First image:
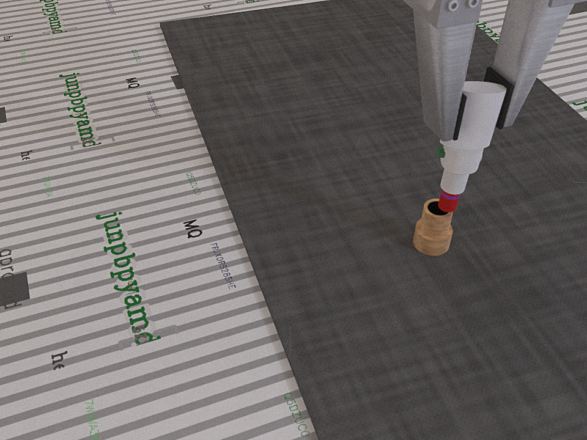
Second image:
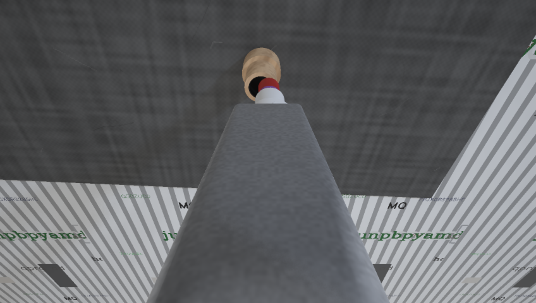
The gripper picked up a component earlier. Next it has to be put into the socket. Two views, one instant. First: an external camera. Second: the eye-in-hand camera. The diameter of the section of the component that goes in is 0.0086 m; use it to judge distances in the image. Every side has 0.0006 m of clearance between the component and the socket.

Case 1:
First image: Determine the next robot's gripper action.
Swing the component's back end 2° left, pivoting on its tip. Move the component 3.7 mm left and 1.4 mm farther from the camera. Then guide it straight in.
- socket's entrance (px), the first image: [438, 208]
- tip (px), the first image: [446, 206]
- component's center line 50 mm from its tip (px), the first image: [471, 119]
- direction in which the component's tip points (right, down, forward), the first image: [-0.04, 0.73, 0.69]
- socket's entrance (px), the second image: [260, 87]
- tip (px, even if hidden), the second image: [268, 87]
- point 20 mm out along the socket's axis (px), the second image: [259, 112]
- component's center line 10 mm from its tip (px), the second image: [269, 98]
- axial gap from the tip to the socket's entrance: 3.3 mm
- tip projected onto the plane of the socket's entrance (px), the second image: [268, 83]
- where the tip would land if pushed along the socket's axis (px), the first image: [445, 211]
